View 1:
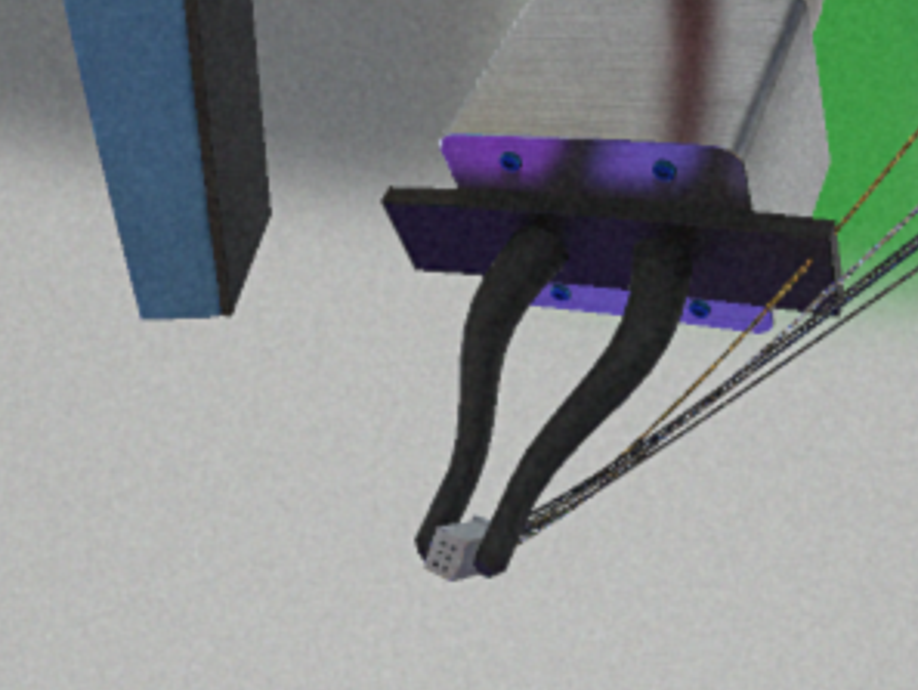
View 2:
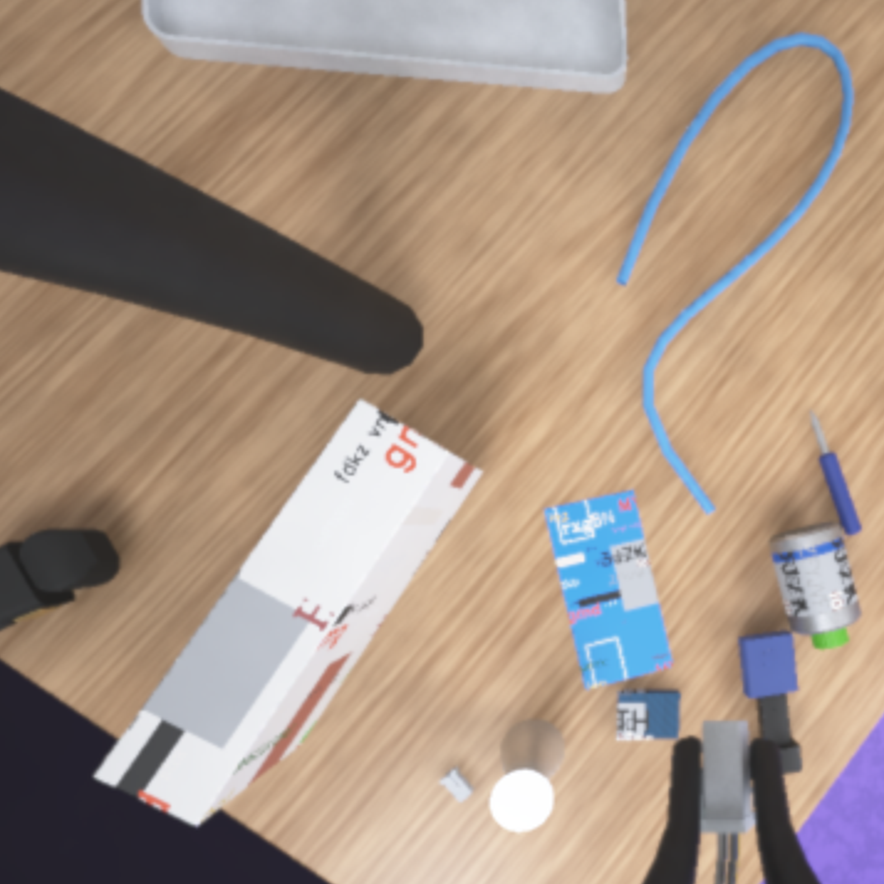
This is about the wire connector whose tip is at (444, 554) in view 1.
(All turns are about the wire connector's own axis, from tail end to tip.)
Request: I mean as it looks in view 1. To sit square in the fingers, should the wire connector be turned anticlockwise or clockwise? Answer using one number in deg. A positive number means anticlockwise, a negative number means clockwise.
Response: +14
